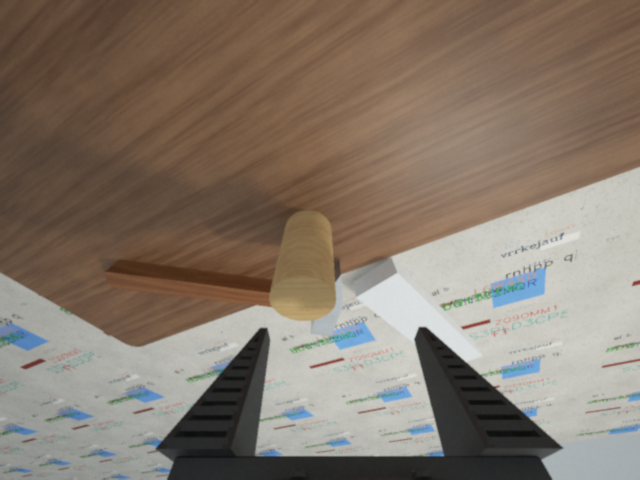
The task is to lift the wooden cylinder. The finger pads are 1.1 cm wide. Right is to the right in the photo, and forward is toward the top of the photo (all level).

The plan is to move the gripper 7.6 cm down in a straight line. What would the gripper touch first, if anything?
The wooden cylinder
